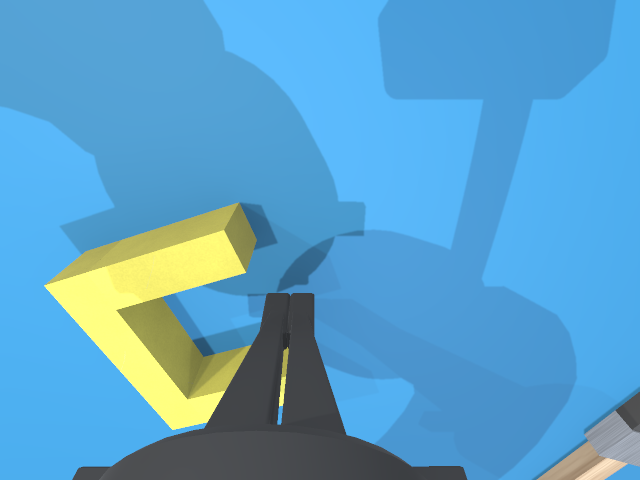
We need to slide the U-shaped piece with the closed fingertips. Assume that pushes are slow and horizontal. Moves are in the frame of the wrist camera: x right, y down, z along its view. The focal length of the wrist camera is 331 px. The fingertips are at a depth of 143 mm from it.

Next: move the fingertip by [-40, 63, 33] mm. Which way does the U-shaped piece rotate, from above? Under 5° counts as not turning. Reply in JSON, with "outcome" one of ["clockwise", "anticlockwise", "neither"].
{"outcome": "clockwise"}
